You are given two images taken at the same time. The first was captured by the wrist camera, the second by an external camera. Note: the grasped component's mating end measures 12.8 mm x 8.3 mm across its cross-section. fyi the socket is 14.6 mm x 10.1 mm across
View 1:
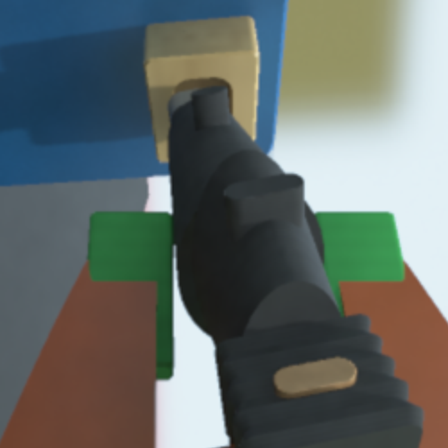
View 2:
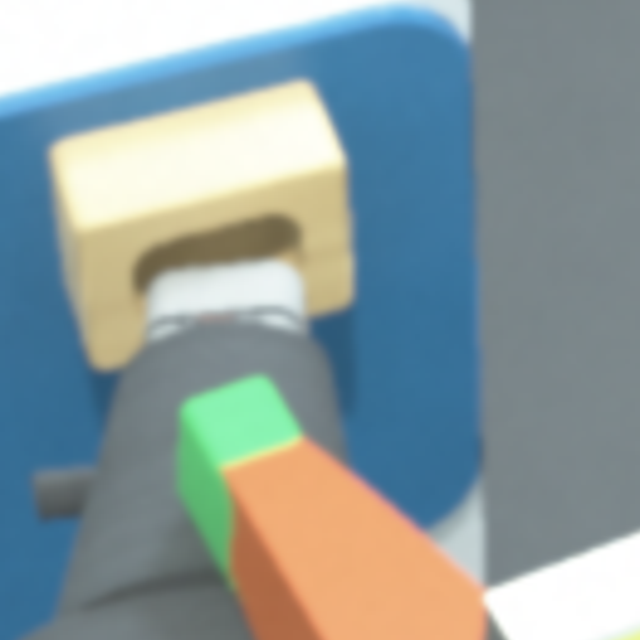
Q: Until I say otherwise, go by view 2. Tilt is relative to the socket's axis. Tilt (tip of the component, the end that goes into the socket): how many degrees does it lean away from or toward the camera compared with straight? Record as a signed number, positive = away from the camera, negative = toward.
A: 11.4°
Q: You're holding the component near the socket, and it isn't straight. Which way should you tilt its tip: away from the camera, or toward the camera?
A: toward
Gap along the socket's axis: 3 mm
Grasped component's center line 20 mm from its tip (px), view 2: [221, 469]
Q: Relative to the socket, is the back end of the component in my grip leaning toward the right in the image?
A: No
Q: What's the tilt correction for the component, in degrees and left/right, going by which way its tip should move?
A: 13.9° left
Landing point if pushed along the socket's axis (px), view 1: [194, 114]
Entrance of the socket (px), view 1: [203, 113]
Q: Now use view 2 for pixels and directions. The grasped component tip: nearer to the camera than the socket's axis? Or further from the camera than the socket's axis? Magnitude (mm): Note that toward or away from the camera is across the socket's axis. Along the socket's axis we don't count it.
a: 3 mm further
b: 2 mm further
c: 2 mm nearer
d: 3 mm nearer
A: b
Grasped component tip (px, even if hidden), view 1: [194, 124]
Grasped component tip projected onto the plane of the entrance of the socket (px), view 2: [219, 281]
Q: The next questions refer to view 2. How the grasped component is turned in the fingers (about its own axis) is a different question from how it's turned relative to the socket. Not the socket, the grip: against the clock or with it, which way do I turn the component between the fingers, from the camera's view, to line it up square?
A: with
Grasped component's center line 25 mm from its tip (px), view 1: [224, 203]
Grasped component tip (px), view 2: [227, 303]
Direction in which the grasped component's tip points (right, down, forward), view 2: [-0.07, -0.50, 0.87]
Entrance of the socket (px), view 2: [219, 268]
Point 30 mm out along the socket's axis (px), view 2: [319, 542]
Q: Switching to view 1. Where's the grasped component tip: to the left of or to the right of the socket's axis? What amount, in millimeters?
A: 2 mm left
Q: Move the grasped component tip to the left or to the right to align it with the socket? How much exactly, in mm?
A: 2 mm right
